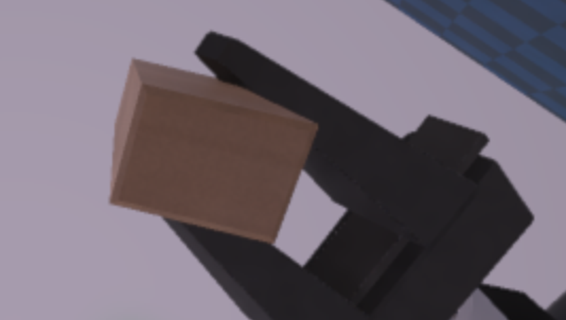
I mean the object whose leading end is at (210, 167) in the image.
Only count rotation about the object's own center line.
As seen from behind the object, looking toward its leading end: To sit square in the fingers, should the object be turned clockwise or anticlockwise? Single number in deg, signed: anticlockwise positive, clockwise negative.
20
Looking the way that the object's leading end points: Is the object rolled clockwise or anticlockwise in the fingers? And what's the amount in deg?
20° clockwise
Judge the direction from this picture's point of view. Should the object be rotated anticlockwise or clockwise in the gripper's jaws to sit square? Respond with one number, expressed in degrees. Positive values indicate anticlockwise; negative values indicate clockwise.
-20
